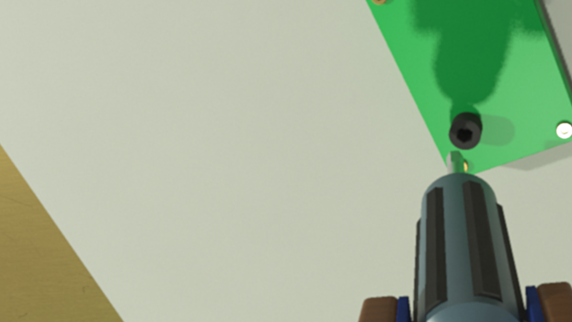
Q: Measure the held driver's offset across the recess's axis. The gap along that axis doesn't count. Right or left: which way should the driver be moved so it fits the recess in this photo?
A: right

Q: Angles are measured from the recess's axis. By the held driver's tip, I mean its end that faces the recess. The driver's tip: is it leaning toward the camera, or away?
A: away

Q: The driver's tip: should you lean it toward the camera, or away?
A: toward

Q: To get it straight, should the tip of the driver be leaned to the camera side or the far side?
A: Lean it 3° to the camera side.

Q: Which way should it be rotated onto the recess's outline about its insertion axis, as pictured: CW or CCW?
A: CCW

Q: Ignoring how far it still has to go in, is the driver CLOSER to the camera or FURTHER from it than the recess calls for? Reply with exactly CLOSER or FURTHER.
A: FURTHER

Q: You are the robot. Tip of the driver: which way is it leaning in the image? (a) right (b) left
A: b
